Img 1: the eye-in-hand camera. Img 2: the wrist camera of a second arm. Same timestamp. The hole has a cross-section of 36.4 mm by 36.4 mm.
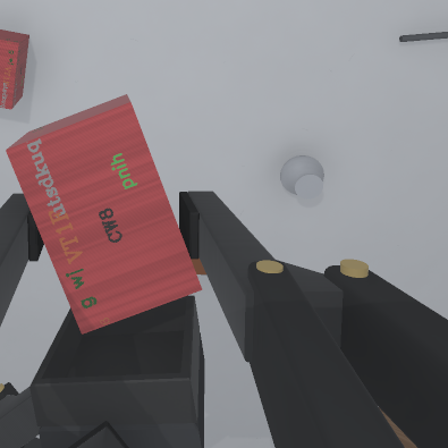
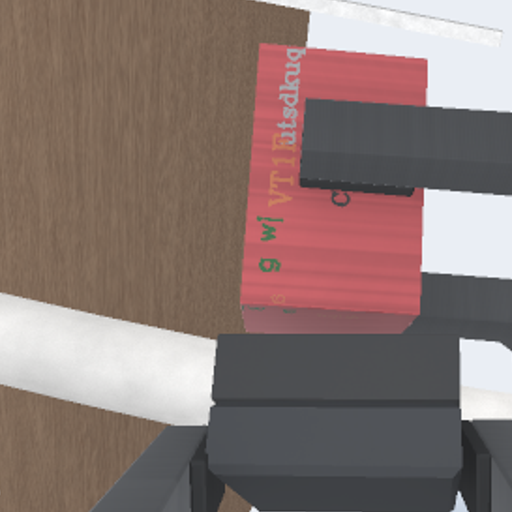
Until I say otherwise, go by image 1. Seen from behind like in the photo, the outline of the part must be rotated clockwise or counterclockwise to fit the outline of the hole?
clockwise

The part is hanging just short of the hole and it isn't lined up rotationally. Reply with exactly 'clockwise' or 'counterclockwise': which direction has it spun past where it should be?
counterclockwise

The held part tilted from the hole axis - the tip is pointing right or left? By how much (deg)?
right, 11 deg

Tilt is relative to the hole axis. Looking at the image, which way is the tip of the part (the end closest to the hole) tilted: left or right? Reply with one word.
right

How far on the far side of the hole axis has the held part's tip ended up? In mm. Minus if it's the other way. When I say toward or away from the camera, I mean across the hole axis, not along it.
4.1

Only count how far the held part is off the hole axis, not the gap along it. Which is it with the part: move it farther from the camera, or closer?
Move it closer to the camera, 4.1 mm.
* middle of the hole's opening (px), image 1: [121, 334]
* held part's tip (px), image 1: [138, 284]
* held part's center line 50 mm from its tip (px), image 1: [76, 126]
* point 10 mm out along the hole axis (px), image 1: [115, 302]
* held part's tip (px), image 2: [325, 324]
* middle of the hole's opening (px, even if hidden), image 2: [348, 370]
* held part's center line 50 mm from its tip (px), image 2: [337, 98]
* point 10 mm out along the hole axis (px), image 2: [349, 322]
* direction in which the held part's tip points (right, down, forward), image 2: [-0.04, 0.98, -0.20]
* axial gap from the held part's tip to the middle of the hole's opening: 12.1 mm
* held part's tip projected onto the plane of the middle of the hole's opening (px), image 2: [322, 380]
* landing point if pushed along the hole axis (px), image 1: [145, 322]
